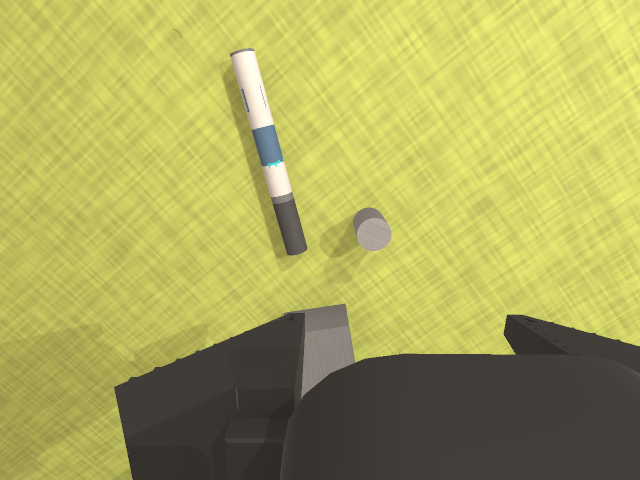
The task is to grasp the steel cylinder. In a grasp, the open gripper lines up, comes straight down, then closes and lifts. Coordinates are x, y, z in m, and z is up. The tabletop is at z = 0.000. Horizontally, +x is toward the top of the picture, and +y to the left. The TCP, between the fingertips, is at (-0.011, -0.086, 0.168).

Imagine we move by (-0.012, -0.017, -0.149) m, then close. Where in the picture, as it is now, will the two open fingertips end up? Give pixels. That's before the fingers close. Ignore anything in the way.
(338, 229) and (427, 230)

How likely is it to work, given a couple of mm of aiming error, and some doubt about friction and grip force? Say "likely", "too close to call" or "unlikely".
likely
